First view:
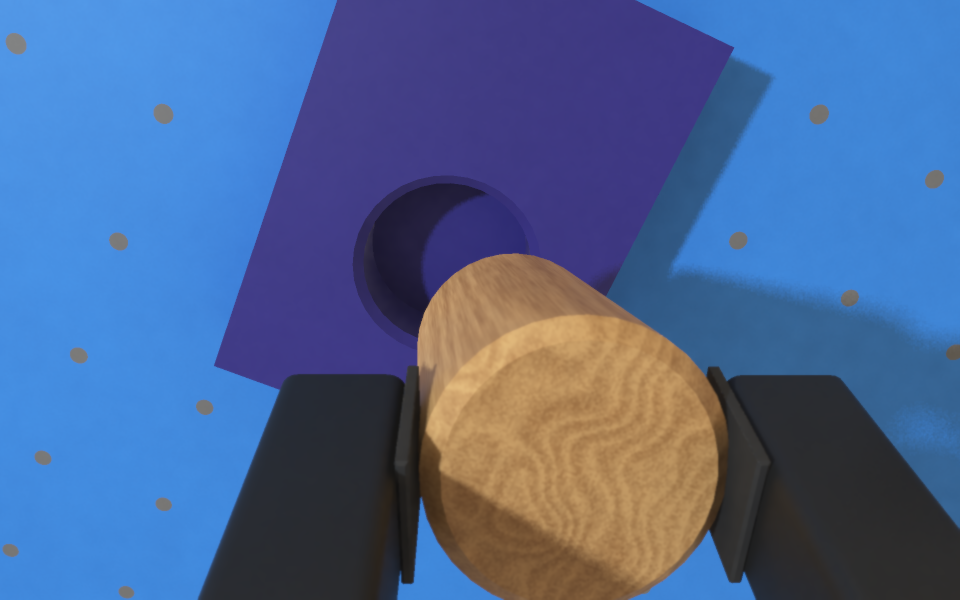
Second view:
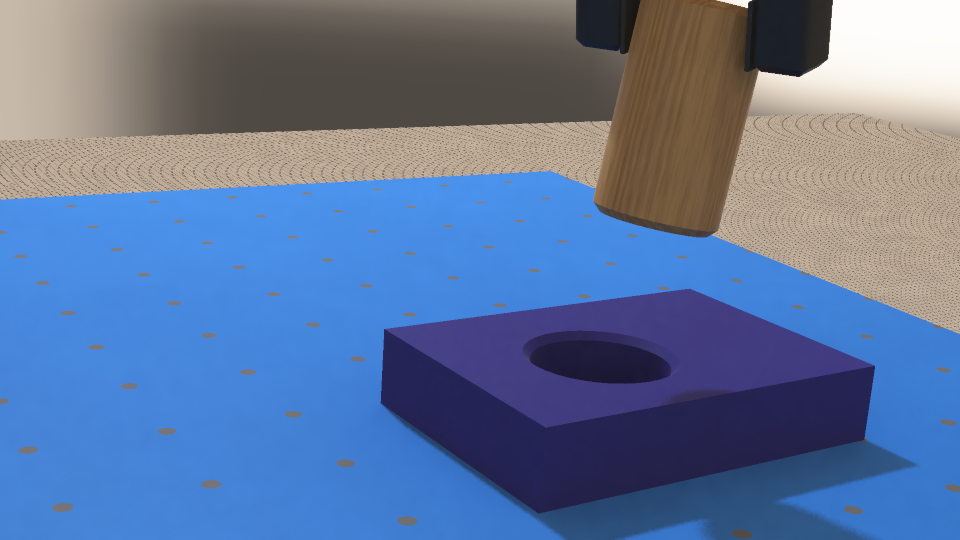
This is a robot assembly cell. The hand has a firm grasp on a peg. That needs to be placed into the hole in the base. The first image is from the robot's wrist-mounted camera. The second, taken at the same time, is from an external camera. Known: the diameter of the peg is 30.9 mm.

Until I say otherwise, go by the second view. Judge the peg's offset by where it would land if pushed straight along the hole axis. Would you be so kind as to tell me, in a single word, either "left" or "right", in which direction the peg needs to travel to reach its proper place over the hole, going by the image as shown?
left
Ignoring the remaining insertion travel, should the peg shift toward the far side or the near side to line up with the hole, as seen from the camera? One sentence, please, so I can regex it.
It should shift toward the far side.
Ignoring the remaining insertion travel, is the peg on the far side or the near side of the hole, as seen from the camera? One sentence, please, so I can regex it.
It is on the near side.
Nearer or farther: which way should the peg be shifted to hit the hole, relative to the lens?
Farther
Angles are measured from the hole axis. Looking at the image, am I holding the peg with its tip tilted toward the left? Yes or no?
Yes
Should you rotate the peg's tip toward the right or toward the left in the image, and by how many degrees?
Toward the right, 8°
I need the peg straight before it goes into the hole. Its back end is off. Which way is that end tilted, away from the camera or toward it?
Away from the camera.
